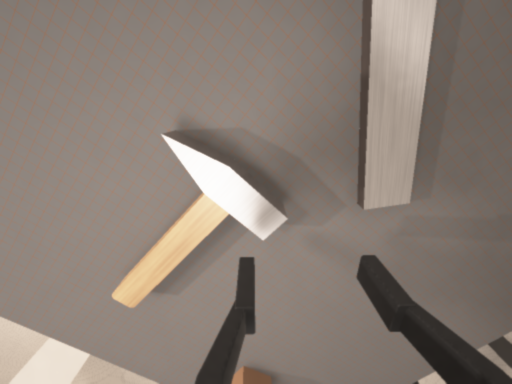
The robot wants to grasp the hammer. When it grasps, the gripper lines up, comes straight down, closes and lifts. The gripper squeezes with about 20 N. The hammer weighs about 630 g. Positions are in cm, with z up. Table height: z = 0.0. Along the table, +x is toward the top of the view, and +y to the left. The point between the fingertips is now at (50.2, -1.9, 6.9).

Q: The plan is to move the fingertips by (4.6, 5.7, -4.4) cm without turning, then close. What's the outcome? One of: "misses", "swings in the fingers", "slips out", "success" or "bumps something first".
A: success

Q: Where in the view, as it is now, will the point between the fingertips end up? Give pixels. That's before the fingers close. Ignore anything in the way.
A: (225, 180)

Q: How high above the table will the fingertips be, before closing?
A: 2.5 cm

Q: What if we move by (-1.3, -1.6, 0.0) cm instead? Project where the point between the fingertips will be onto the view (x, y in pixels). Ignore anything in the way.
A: (328, 282)
